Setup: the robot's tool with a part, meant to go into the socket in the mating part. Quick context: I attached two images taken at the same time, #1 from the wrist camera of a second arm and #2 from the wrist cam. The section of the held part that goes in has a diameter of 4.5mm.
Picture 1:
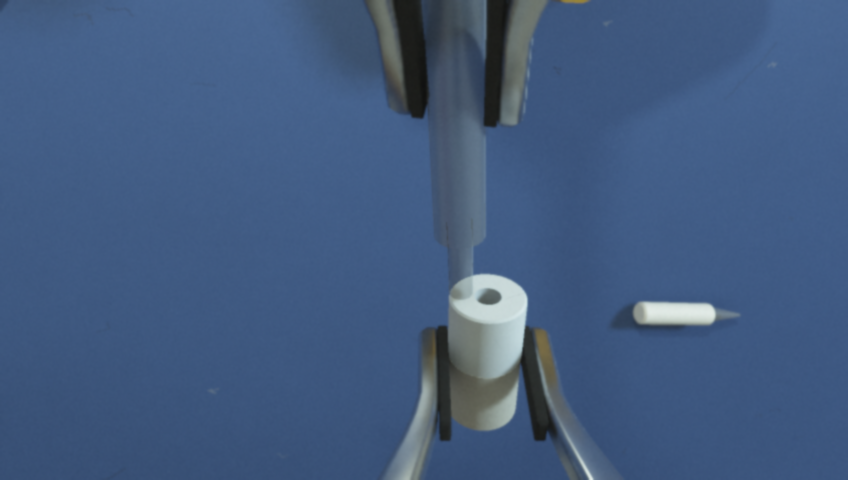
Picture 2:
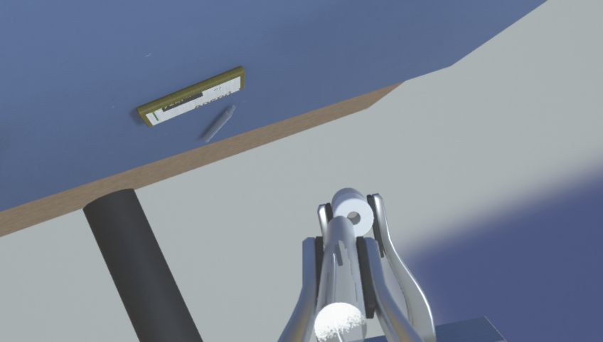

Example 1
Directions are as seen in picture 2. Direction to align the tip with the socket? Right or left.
Right
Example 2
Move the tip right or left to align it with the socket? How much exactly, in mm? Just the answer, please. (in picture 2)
5.0 mm right
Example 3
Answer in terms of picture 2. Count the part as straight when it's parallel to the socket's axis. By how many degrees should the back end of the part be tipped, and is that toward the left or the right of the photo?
3°, toward the right.
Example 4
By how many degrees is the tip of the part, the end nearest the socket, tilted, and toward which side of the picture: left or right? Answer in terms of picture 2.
3° to the right
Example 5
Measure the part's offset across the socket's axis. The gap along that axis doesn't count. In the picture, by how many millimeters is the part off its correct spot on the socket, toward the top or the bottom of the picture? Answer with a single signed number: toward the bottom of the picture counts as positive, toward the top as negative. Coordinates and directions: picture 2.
+1.0 mm
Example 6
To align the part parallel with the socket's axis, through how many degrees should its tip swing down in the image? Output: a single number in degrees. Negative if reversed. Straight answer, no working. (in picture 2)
0
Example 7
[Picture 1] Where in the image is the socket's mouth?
(488, 296)
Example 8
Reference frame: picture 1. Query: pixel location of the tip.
(461, 292)
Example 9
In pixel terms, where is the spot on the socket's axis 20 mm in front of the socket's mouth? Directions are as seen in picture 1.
(494, 203)
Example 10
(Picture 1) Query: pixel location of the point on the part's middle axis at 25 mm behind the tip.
(458, 172)
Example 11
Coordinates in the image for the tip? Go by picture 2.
(340, 221)
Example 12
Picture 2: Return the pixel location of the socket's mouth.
(353, 218)
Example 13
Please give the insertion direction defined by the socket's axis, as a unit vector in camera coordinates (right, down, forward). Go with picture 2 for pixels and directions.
[0.03, -0.10, 0.99]
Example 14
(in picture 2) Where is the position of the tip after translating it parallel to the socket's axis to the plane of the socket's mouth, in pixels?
(340, 220)
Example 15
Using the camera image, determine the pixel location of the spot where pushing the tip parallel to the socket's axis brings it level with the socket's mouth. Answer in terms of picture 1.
(461, 296)
